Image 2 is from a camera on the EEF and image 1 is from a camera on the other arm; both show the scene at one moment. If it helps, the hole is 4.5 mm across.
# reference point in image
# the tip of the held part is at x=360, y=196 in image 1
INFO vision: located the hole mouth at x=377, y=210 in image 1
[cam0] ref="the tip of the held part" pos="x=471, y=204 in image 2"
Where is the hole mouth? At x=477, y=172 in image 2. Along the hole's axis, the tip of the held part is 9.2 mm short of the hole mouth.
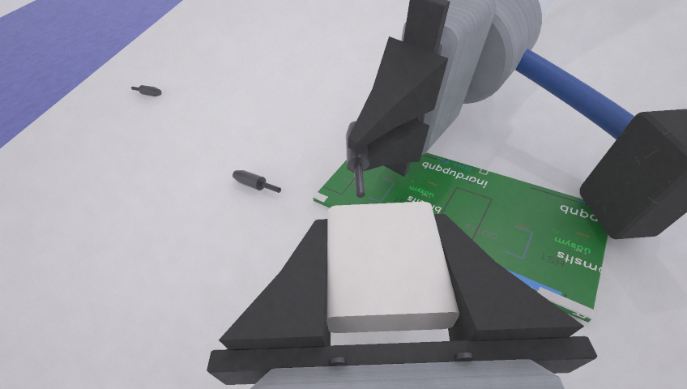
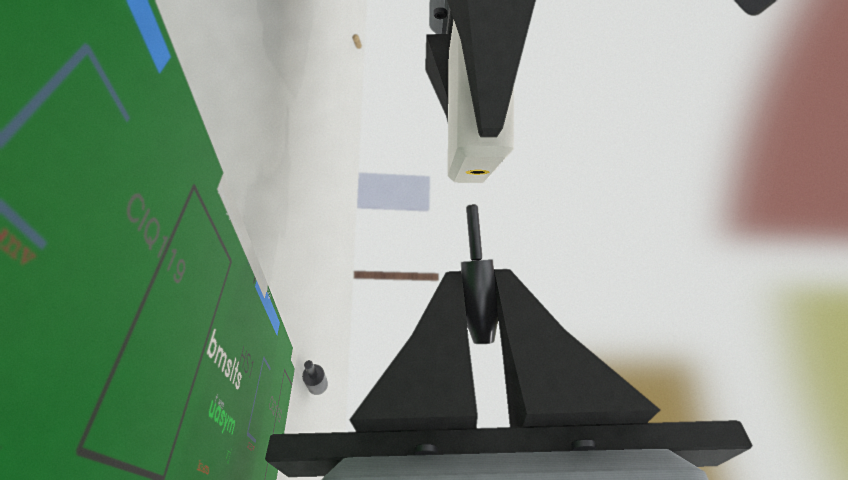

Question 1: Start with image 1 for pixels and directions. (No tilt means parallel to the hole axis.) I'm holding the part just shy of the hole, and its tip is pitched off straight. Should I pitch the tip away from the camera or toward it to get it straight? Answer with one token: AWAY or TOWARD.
TOWARD
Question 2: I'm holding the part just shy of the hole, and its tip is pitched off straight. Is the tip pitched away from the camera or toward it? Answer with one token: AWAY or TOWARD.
AWAY
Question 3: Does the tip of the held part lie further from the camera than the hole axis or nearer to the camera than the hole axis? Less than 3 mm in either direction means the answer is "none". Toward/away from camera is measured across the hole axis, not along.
none
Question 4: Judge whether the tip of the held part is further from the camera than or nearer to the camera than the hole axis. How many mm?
0 mm
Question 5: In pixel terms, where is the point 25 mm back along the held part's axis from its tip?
x=357, y=153
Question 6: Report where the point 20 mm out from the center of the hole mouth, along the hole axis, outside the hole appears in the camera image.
x=373, y=176
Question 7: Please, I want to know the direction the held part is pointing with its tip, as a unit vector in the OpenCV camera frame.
[0.03, 0.81, -0.59]
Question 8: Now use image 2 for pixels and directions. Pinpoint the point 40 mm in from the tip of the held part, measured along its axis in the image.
x=482, y=329
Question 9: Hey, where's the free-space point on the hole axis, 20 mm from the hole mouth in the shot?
x=477, y=237
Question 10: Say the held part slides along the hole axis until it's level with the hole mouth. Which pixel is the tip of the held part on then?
x=472, y=176
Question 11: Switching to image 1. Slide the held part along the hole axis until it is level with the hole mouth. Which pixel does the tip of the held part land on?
x=361, y=212
